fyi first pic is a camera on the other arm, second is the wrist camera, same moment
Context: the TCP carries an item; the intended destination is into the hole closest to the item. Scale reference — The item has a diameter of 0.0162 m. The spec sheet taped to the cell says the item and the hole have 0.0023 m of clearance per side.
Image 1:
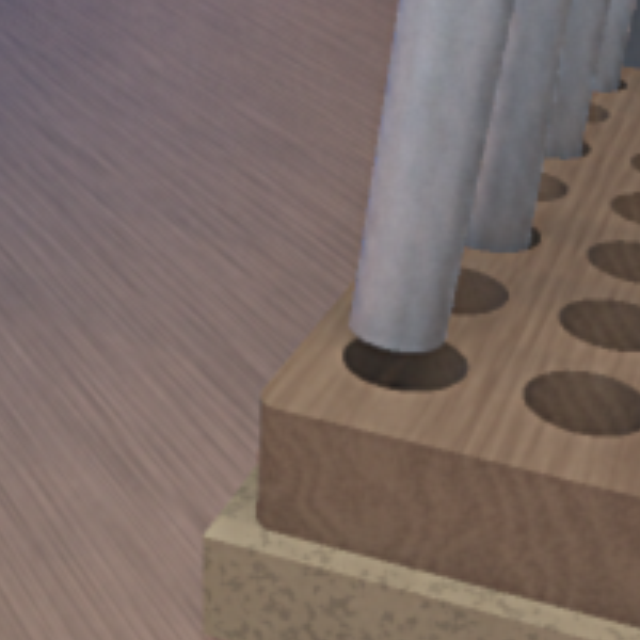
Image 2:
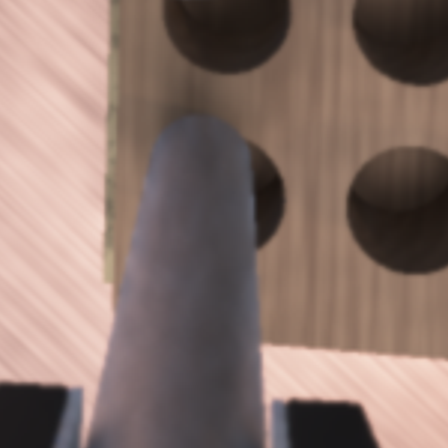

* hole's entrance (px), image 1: (405, 360)
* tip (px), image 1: (397, 330)
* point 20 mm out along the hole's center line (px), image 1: (419, 242)
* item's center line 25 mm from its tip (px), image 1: (424, 179)
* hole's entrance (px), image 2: (221, 196)
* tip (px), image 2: (200, 166)
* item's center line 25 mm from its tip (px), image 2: (194, 236)
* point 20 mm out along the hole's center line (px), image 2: (212, 265)
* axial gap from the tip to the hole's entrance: 2.0 mm
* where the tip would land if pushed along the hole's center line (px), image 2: (201, 160)
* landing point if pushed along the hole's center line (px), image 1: (396, 341)
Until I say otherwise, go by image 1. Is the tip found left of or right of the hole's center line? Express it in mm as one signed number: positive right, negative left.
-1.9
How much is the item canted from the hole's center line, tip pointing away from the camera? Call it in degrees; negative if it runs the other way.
-3
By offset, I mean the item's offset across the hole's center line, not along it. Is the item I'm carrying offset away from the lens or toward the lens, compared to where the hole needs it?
It's offset away from the lens.
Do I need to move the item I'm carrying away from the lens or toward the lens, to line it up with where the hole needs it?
I need to move it toward the lens.
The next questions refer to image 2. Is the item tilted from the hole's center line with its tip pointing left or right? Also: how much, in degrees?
2° left
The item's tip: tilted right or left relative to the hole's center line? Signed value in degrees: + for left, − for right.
2
